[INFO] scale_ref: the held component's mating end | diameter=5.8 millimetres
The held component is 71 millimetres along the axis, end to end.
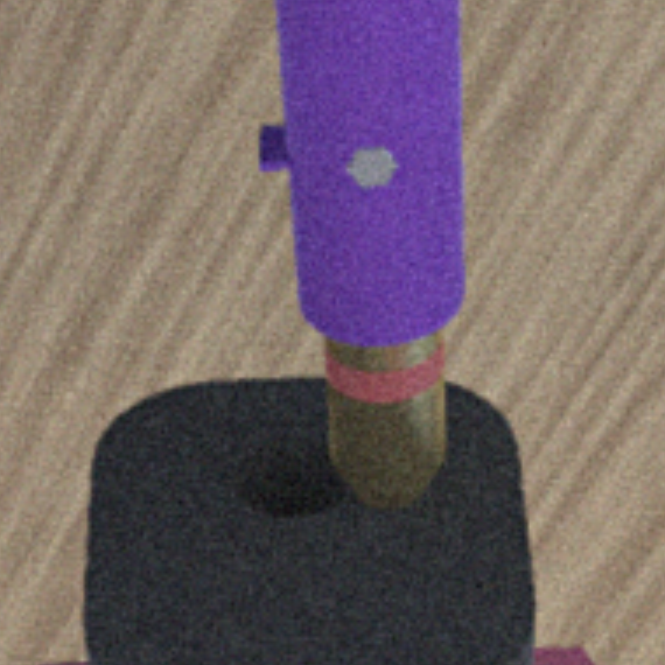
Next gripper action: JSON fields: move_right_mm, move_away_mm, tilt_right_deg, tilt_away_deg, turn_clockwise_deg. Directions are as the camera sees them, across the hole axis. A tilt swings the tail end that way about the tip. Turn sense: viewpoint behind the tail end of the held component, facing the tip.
{"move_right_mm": -5.0, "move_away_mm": 1.2, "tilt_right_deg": 2, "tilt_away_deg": 0, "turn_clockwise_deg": 0}
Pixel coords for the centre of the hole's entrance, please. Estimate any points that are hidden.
[293, 477]
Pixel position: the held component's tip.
[390, 487]
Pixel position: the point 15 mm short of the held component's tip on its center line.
[378, 245]
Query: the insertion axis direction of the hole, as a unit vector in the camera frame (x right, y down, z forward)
[0.08, 0.69, 0.72]
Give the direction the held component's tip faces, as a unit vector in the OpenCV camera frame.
[0.11, 0.68, 0.72]
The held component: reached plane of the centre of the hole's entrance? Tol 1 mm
yes
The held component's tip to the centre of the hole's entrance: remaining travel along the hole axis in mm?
0.2 mm
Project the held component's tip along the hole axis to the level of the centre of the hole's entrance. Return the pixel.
[390, 490]
